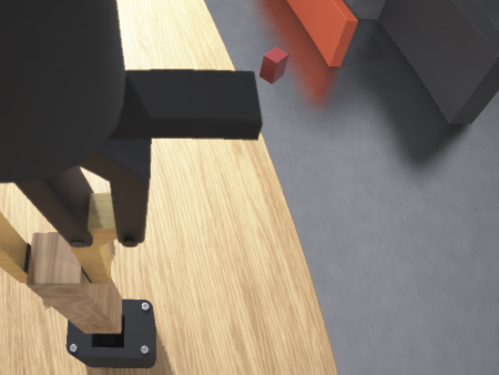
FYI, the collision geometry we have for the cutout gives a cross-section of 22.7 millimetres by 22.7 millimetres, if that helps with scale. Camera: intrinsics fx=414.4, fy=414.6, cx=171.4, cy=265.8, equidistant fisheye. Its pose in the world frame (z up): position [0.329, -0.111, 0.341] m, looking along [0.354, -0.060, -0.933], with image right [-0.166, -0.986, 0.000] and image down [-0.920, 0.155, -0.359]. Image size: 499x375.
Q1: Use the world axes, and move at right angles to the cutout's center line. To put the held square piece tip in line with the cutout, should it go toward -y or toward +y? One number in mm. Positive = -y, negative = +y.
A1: -3.9
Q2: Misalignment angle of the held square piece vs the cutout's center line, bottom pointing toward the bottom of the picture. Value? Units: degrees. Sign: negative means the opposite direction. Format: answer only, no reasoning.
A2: -1.2
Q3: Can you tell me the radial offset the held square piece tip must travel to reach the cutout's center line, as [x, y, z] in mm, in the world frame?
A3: [0.6, 3.9, 0.0]
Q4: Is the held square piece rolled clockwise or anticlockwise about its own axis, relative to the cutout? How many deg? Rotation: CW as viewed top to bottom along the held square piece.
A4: 0.0°
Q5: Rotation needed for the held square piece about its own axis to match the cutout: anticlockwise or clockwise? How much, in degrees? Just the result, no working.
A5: 0.0°
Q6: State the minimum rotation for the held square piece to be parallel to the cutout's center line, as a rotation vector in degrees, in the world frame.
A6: [2, 1, 0]
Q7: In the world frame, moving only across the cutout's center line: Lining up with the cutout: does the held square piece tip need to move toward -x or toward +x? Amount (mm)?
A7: +x, 0.6 mm
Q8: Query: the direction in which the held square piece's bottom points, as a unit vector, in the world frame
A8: [0.02, -0.04, -1.00]
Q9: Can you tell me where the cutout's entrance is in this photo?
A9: x=108, y=331
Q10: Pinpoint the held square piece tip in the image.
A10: x=103, y=315
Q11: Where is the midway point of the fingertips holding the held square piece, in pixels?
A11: x=64, y=270
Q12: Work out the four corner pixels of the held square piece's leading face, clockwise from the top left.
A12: x=87, y=298, x=121, y=298, x=120, y=332, x=85, y=332
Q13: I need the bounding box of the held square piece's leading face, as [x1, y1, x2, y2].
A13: [85, 298, 121, 332]
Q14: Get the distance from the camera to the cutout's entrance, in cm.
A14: 28.9 cm
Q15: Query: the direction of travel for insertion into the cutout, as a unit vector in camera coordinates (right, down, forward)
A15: [0.00, 0.36, 0.93]
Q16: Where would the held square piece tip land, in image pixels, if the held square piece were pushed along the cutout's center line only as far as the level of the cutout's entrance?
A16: x=113, y=331
